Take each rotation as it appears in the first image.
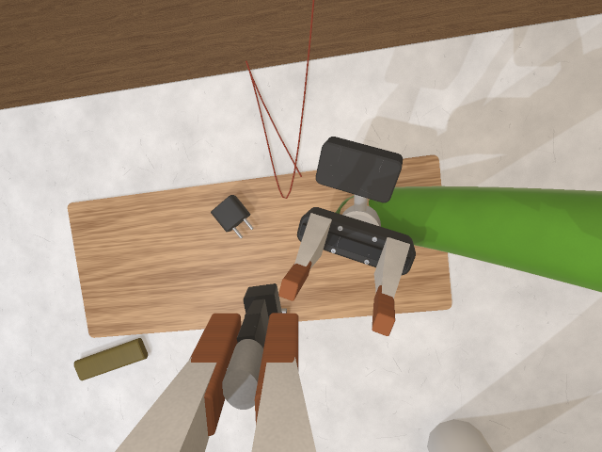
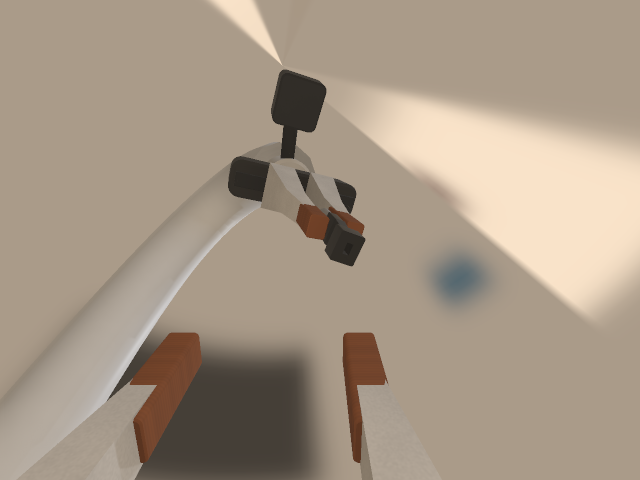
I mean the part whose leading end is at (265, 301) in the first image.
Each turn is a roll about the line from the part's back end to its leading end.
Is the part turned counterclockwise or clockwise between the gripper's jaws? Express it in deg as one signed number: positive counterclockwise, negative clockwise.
8.7
